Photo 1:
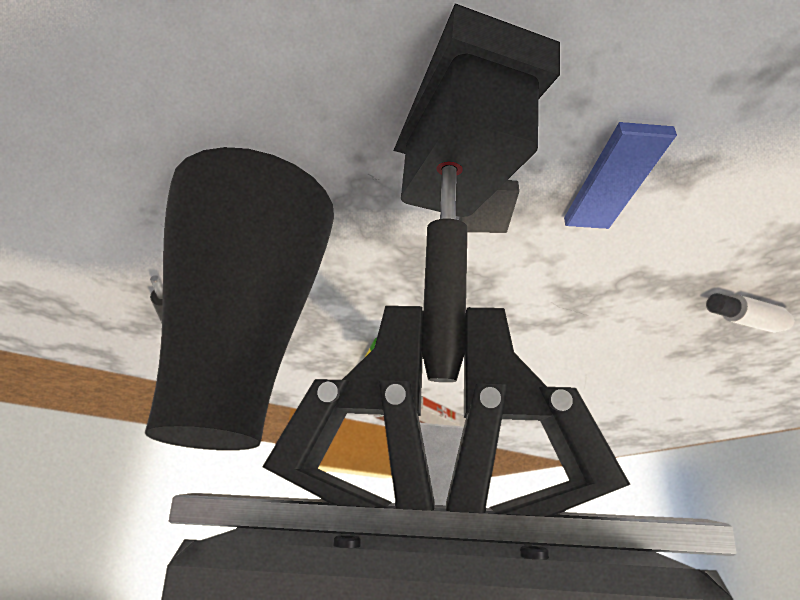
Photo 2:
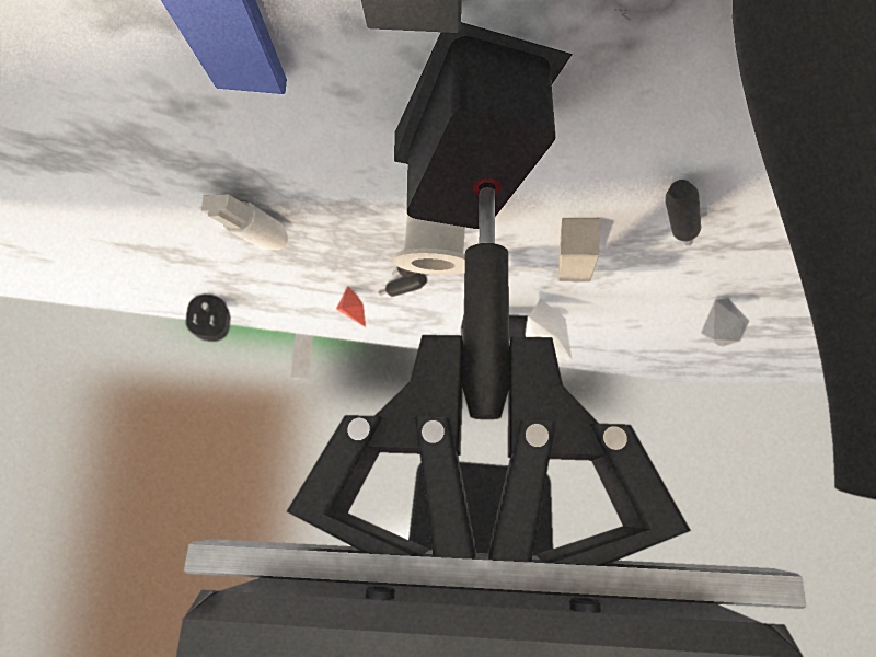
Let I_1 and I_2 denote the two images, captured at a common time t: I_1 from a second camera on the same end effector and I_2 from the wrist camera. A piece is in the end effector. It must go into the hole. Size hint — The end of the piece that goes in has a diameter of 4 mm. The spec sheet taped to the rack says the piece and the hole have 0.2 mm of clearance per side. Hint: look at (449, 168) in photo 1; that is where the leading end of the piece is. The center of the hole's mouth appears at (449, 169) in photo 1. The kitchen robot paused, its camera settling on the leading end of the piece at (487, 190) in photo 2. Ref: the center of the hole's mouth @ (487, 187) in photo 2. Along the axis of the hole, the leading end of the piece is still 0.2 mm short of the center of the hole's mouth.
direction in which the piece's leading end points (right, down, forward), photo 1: [0.05, -0.95, 0.29]

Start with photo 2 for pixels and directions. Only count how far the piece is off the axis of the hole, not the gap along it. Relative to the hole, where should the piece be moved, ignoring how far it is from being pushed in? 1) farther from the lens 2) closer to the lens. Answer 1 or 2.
2

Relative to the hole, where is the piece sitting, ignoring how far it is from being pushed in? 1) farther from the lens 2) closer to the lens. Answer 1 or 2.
1
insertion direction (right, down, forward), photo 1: [0.09, -0.95, 0.29]
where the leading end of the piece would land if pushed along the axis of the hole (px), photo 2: (487, 189)
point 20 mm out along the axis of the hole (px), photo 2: (489, 258)

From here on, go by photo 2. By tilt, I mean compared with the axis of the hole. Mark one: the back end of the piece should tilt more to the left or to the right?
right

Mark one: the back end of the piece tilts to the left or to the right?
left
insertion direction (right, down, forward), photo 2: [0.00, -0.95, 0.33]
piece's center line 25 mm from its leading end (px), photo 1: (446, 252)
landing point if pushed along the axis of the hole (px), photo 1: (449, 167)
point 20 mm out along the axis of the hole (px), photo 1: (444, 235)

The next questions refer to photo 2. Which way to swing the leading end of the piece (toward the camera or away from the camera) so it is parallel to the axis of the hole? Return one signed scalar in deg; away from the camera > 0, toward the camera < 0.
0.0

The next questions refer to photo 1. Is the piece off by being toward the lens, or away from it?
Toward the lens, 0.9 mm.
